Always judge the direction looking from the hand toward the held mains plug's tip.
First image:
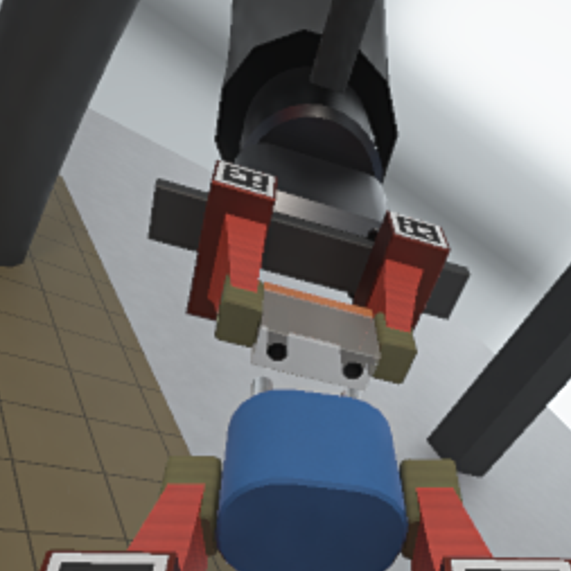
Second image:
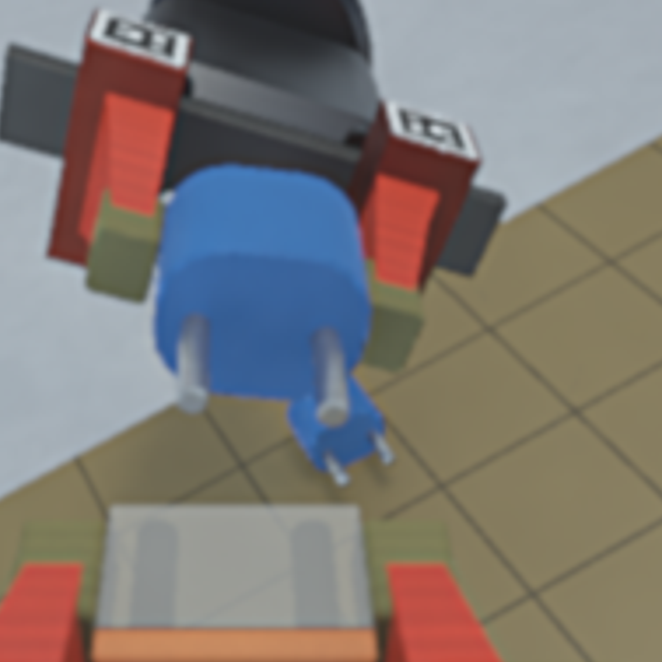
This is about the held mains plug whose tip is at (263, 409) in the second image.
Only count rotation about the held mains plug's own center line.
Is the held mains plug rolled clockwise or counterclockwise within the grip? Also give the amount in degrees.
Clockwise, 9.4°

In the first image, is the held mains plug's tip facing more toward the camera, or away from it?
Away
